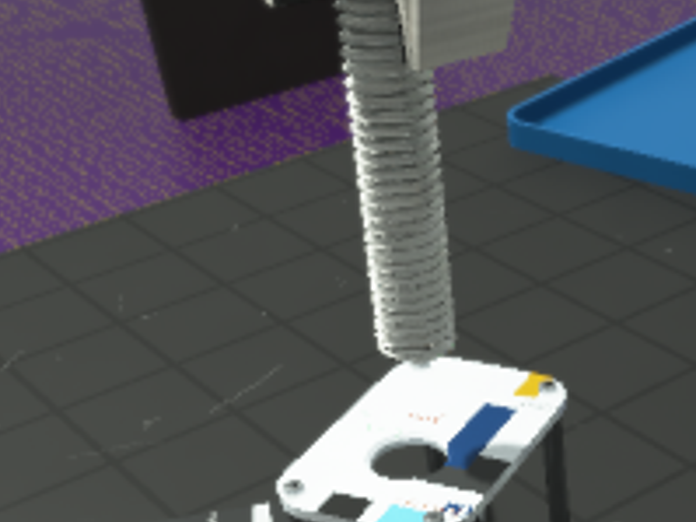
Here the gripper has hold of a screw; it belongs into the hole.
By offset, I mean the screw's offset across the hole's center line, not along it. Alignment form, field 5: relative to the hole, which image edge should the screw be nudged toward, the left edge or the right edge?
Left edge
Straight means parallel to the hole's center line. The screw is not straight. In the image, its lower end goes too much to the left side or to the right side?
left
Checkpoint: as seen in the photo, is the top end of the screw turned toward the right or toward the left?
right
